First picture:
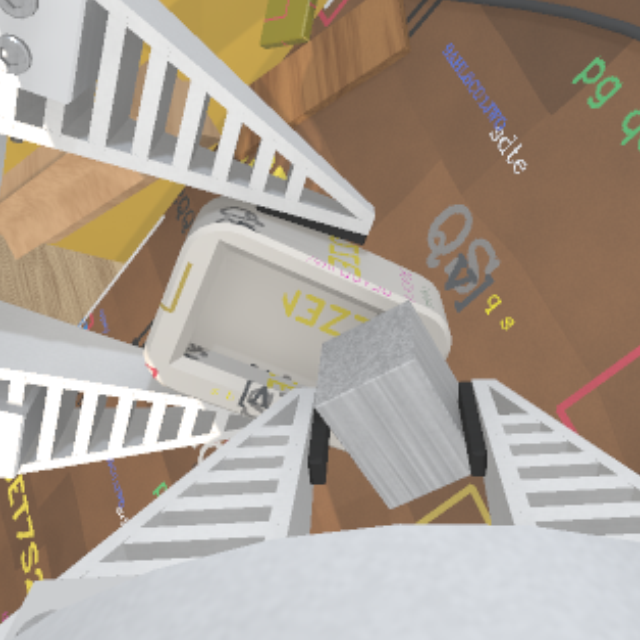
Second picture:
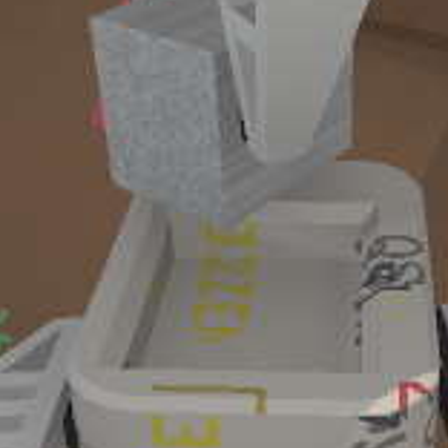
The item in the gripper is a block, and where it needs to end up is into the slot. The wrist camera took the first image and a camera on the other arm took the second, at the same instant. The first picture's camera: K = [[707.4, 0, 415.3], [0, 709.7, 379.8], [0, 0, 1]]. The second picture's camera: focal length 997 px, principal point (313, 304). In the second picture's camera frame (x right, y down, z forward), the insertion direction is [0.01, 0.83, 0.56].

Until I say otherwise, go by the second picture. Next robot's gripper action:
Tilt the block's back end 3° away from the camera, pivoting on its leading end. Twist it 34° counterclockwise, as seen from its back end. Shift the block 23 mm towards the camera. Then guide it straight in.

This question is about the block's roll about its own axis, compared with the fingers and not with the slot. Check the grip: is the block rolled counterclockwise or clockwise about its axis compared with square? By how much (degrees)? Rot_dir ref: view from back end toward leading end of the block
26° counterclockwise
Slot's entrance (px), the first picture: (282, 341)
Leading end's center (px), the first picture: (398, 372)
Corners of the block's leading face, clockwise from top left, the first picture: (322, 342), (409, 299), (469, 400), (388, 438)
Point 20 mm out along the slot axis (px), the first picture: (275, 401)
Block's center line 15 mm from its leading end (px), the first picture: (400, 416)
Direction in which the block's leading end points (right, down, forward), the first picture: [-0.05, -0.53, 0.85]
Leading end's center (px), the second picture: (235, 166)
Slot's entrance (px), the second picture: (254, 275)
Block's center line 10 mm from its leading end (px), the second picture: (231, 95)
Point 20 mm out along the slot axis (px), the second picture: (246, 108)
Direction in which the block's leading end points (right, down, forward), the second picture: [0.01, 0.80, 0.60]
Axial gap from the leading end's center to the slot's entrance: 3 mm
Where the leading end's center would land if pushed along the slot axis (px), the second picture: (236, 184)
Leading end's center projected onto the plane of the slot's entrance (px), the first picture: (397, 365)

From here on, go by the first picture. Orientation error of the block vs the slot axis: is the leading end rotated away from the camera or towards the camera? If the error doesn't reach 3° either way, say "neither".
neither

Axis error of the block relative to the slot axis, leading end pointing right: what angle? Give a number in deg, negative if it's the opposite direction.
2

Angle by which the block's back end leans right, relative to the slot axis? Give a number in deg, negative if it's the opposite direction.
-2
